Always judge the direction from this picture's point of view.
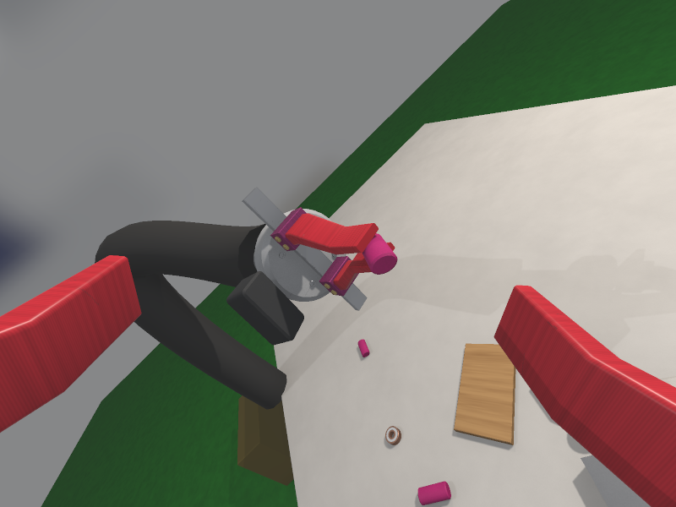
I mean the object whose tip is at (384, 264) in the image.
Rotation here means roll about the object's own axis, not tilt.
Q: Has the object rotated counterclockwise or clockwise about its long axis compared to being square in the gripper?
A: Clockwise
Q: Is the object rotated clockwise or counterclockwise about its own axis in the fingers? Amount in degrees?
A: Clockwise, 11 deg
